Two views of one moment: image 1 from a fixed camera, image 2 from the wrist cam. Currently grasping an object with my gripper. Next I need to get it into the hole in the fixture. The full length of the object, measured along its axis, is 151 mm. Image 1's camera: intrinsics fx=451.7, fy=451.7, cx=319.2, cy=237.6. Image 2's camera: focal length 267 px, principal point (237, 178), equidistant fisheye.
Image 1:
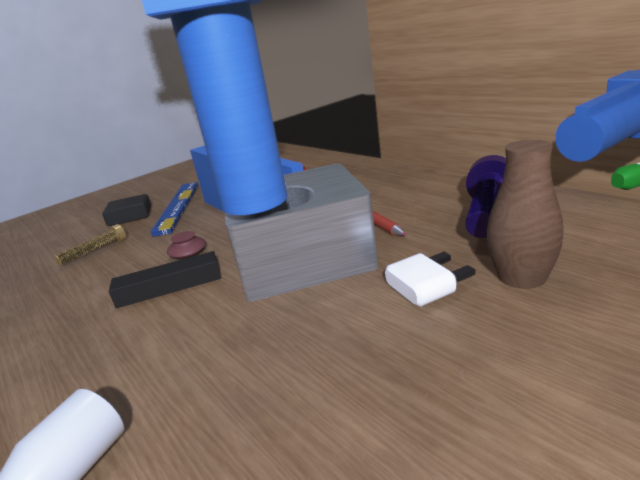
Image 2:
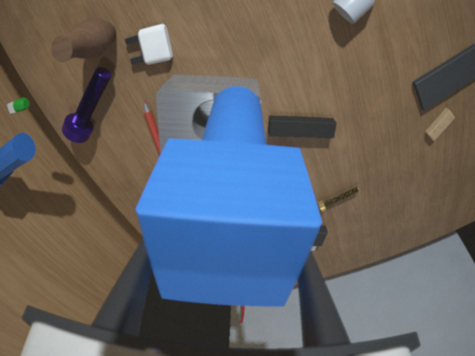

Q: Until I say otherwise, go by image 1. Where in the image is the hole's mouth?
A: (280, 198)

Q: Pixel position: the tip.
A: (254, 201)

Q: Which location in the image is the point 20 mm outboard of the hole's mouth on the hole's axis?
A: (274, 169)

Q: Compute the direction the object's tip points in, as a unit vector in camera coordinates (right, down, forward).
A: [0.15, 0.89, 0.44]

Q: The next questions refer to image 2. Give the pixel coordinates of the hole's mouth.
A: (216, 123)

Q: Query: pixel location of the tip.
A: (236, 109)

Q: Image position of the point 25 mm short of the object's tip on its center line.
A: (235, 122)

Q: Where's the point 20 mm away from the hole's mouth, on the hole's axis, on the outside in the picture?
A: (213, 133)

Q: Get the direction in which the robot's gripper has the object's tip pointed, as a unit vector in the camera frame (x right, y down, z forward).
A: [0.03, -0.60, 0.80]

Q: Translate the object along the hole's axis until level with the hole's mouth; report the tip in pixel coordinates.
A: (237, 105)

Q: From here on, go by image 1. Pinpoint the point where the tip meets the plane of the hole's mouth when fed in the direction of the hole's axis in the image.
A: (257, 213)

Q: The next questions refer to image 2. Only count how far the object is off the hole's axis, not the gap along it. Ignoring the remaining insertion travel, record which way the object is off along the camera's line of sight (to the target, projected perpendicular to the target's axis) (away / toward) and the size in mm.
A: Toward, 19.6 mm

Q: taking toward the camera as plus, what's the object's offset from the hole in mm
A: +19.6 mm

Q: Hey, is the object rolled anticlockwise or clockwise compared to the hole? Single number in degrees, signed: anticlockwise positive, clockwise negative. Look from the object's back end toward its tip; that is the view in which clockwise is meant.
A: 0

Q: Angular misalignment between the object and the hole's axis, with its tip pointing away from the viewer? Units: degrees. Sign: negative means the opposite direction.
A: 0

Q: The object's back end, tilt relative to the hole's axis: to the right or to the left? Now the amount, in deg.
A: 0 degrees

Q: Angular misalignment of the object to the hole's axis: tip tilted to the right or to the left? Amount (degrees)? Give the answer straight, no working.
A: 0 degrees
